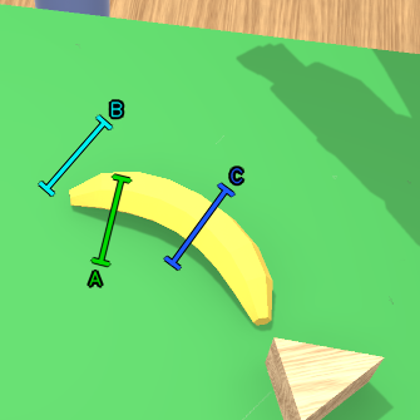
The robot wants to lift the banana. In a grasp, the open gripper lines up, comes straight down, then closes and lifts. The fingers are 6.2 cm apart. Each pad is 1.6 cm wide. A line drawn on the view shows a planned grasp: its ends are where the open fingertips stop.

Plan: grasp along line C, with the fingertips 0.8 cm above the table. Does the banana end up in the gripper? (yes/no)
yes
